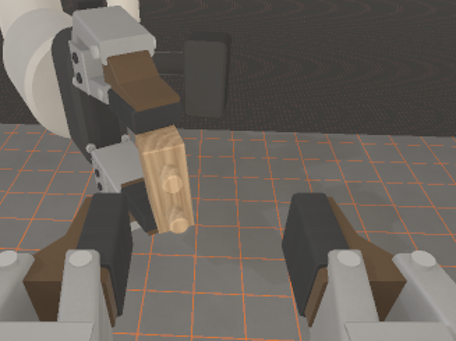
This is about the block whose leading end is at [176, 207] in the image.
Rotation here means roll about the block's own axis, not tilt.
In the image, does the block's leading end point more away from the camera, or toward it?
Toward

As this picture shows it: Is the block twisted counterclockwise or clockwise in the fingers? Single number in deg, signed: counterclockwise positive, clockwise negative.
5.6
